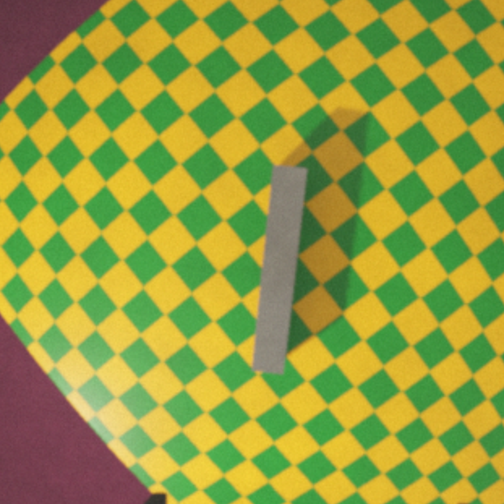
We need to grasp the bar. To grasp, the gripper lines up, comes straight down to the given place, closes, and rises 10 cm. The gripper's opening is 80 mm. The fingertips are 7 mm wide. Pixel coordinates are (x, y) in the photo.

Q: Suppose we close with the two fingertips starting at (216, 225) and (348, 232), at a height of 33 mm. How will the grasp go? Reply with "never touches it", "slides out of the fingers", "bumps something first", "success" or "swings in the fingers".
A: never touches it
